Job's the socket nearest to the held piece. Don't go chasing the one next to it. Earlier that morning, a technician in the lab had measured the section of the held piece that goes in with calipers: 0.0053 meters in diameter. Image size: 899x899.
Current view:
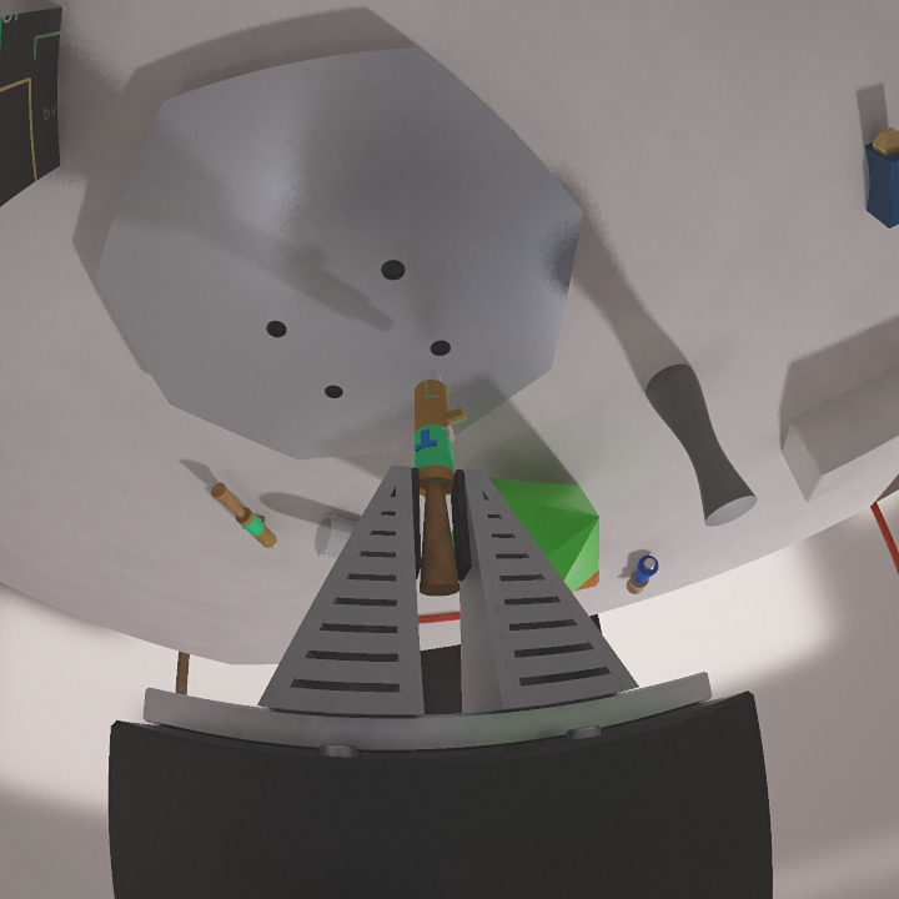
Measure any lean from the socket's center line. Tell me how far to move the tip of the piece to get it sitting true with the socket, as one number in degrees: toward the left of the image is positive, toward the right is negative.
2°

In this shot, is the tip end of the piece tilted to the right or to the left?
It's tilted to the right.

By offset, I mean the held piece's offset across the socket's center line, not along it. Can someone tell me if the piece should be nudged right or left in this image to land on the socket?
It should be nudged right.

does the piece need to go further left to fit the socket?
no

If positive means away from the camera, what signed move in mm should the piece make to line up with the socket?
-1.0 mm

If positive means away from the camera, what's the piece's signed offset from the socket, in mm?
+1.0 mm
